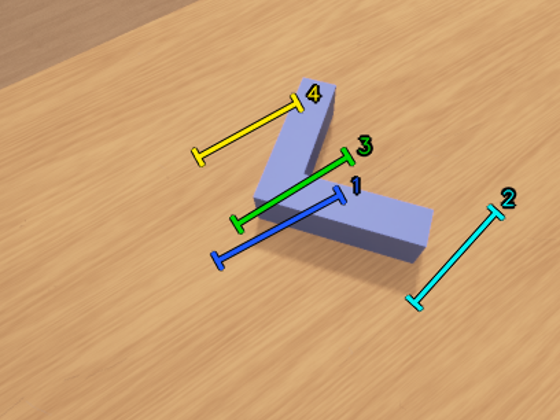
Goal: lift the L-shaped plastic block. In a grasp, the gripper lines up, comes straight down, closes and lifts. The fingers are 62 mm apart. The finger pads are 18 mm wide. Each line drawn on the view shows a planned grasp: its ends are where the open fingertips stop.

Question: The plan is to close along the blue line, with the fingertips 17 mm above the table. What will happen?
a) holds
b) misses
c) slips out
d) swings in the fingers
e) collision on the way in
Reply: e
